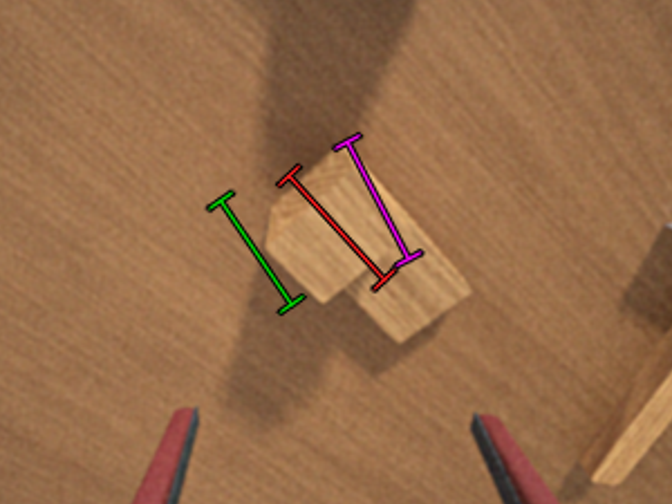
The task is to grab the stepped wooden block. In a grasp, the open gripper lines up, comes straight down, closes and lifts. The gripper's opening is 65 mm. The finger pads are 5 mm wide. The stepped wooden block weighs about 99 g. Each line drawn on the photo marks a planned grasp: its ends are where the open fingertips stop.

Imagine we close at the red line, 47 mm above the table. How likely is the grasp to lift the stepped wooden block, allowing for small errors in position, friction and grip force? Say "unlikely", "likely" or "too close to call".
likely
